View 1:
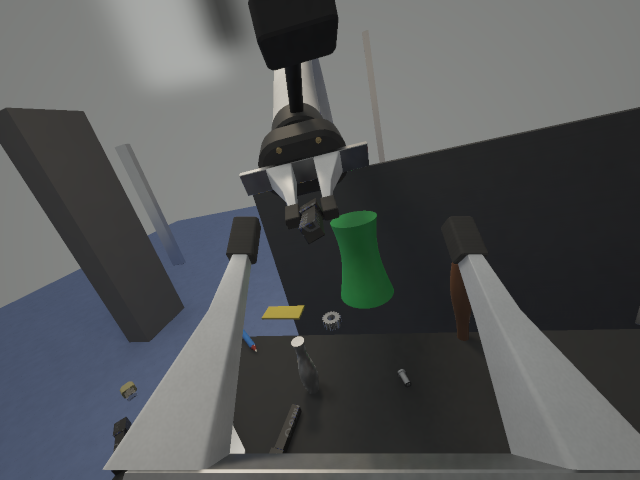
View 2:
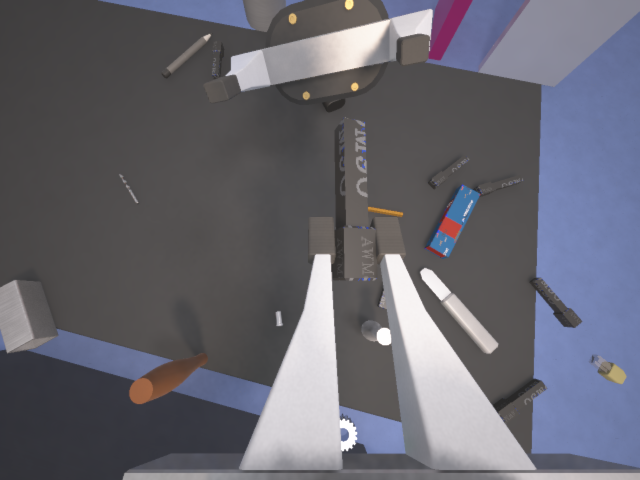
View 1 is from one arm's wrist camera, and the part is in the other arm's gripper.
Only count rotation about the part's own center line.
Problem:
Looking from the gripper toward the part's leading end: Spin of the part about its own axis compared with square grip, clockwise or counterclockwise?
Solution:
clockwise
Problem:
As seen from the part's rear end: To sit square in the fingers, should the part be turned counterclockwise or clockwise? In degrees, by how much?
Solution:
18° counterclockwise
